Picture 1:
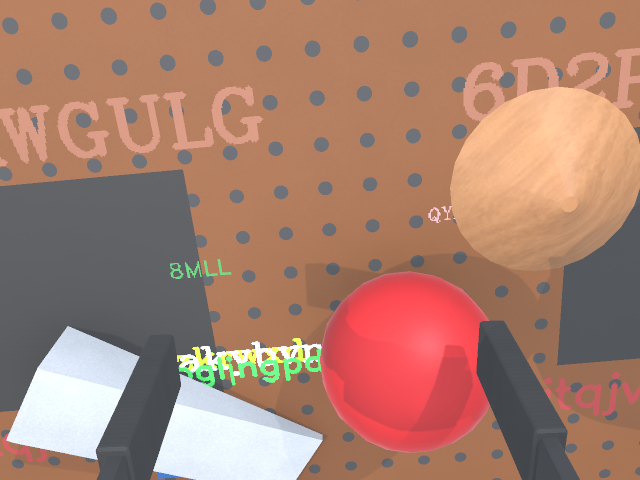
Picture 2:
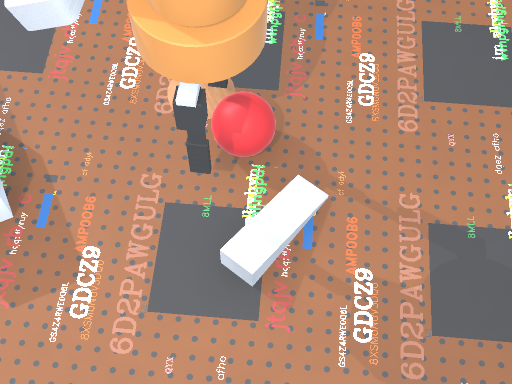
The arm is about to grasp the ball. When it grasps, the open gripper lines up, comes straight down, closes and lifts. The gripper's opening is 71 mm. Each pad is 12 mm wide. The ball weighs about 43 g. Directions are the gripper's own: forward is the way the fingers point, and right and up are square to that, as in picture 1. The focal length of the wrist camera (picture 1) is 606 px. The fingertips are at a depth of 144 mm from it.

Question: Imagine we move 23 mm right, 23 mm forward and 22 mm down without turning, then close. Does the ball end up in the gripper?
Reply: Yes.

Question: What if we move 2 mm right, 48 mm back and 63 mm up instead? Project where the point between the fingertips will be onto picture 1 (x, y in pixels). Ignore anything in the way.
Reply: (338, 138)
